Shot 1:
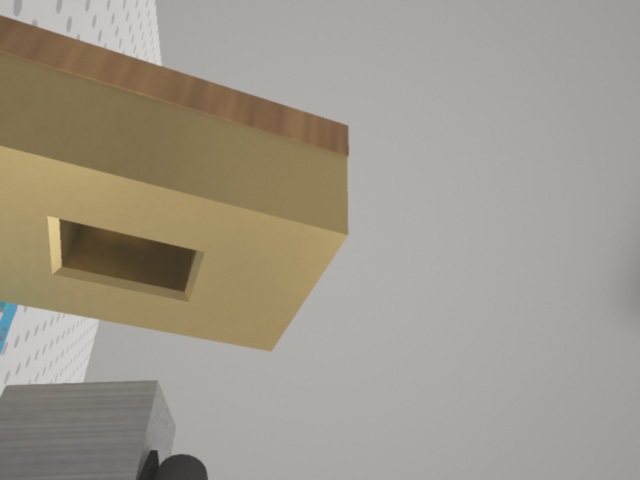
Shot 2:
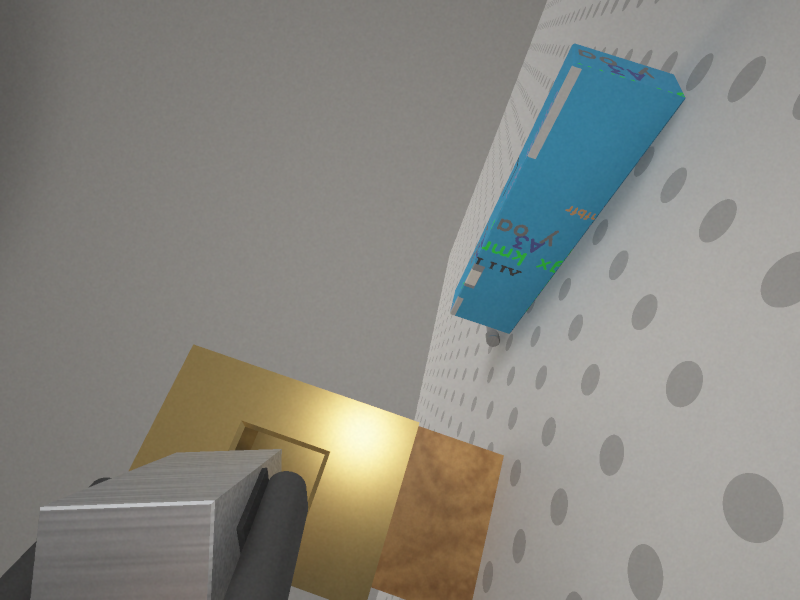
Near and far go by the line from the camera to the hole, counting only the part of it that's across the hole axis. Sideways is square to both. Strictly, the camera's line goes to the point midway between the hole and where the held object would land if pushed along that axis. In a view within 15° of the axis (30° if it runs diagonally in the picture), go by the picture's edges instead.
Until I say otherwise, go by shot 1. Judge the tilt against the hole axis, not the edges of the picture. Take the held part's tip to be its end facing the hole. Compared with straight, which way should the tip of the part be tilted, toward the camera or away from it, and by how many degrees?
Toward the camera, 9°

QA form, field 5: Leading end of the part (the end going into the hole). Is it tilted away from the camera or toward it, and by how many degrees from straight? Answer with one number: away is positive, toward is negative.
9°

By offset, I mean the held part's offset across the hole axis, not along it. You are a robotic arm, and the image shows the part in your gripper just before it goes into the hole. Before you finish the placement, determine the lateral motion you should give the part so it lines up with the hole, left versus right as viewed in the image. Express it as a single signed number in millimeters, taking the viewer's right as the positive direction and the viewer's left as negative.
-3.1 mm

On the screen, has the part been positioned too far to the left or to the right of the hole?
It has been positioned too far to the right.

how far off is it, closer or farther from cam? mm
closer, 2.4 mm

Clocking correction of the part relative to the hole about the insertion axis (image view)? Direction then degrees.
CW 20 deg

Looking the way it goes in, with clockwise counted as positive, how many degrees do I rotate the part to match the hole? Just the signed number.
+20

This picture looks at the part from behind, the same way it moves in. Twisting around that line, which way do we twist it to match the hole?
Clockwise.
